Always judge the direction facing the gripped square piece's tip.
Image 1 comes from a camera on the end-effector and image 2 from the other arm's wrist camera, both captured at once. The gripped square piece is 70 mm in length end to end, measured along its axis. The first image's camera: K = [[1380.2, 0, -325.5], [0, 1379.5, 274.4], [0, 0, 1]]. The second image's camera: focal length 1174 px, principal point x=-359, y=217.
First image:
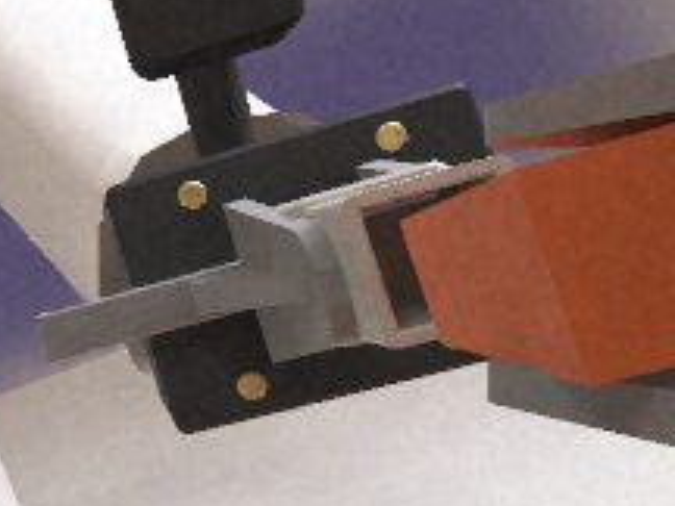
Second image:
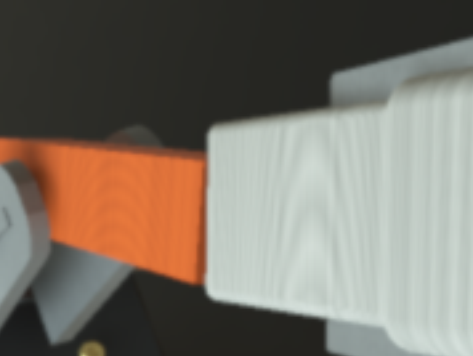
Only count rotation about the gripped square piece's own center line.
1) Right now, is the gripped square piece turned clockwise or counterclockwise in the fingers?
Clockwise

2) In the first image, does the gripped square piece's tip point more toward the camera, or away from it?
Away

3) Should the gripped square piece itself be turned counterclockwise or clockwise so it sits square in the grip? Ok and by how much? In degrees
Counterclockwise, 16°
